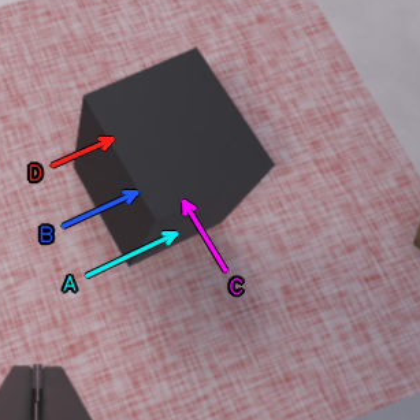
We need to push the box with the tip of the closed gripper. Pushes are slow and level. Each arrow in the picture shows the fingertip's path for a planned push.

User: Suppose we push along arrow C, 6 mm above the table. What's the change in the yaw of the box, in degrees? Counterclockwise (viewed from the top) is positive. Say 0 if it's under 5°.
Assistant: 12
